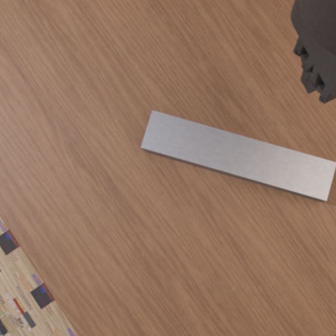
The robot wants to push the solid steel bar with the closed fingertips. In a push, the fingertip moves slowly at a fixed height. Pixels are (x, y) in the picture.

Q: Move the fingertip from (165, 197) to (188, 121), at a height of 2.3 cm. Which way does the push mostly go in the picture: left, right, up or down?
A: up

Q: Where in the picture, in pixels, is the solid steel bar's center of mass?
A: (238, 157)

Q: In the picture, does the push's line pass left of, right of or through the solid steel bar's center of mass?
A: Left of it

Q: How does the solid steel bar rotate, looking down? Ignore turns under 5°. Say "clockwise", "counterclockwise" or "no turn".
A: clockwise
